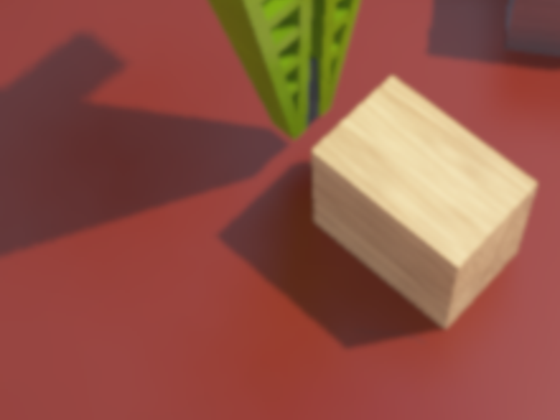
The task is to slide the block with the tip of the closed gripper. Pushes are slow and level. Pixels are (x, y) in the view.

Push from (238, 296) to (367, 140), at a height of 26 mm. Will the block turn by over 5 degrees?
Yes
